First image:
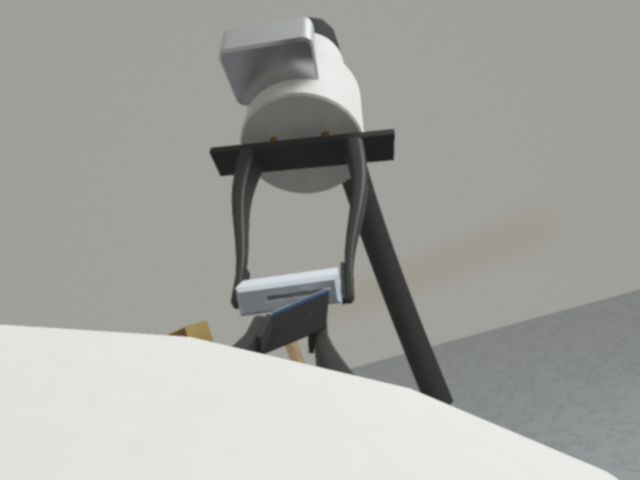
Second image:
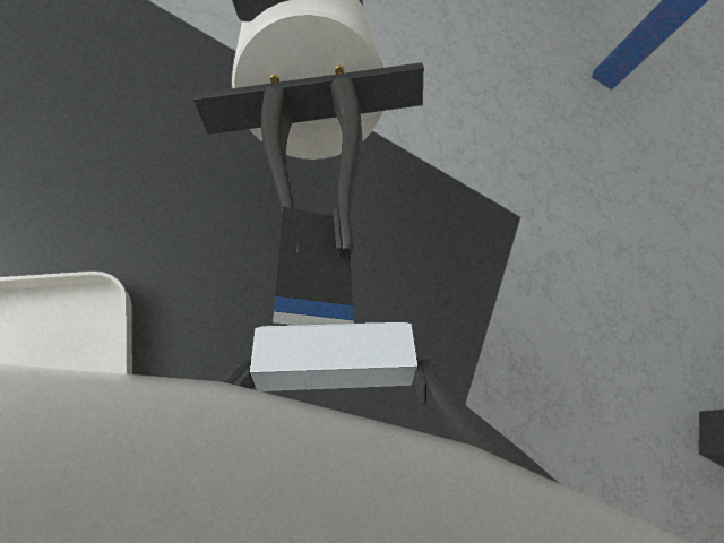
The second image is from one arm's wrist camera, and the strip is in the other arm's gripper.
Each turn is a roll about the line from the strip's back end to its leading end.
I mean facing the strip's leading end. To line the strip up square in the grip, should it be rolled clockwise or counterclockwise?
counterclockwise
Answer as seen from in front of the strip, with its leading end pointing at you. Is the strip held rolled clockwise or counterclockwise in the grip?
clockwise
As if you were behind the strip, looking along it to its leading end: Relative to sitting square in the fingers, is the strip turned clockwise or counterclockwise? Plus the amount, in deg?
counterclockwise, 23°
